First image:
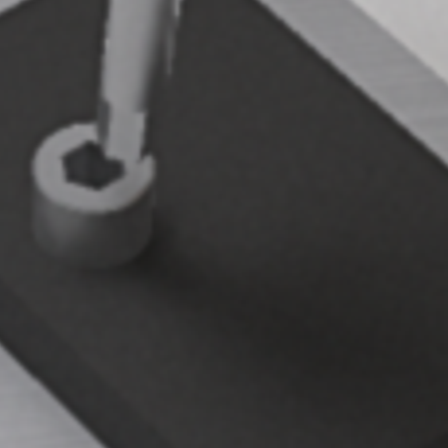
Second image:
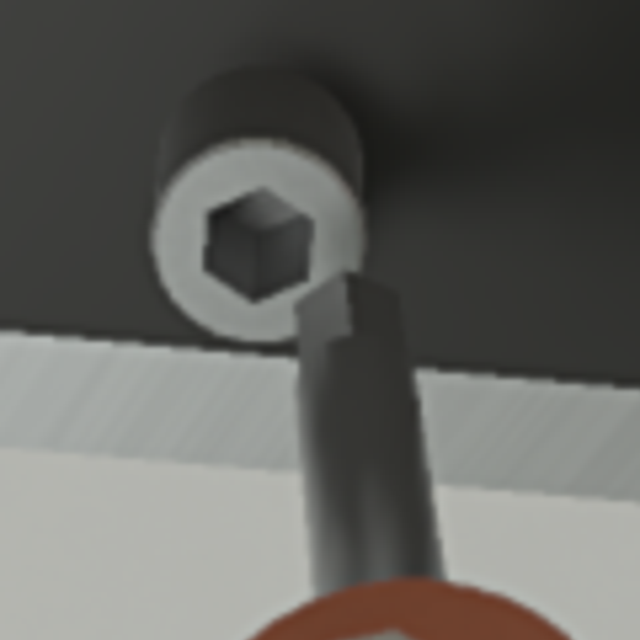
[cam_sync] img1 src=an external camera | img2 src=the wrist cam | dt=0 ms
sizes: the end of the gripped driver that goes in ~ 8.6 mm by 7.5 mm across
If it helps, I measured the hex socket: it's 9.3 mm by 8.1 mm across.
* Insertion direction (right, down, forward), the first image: [-0.03, 0.76, 0.64]

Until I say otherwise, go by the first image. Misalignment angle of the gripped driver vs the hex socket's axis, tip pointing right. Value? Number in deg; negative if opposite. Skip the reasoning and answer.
-4

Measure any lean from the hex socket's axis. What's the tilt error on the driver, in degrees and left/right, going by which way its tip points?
4° left
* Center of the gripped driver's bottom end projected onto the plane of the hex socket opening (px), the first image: x=126, y=194
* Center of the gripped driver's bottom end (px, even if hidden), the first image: x=127, y=141

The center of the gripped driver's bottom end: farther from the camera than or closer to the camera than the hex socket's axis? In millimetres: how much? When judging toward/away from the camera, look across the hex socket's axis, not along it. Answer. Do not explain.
Closer, 4.9 mm

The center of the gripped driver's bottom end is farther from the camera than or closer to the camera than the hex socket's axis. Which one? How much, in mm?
Closer, 4.9 mm
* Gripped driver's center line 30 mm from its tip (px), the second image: x=375, y=551

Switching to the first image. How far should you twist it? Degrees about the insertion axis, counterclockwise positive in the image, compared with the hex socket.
-10

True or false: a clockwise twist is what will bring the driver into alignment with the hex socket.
True
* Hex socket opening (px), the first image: x=93, y=165

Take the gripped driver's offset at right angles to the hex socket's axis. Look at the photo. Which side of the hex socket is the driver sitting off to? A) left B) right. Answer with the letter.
B

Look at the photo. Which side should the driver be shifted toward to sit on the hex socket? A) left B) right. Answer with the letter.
A
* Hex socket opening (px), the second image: x=258, y=246
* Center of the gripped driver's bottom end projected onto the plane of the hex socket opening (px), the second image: x=346, y=251
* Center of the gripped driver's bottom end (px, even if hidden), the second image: x=347, y=322

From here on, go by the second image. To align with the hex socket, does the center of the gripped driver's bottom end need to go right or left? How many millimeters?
Left, 6.6 mm

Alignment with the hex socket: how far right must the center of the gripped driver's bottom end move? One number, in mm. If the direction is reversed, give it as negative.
-6.6
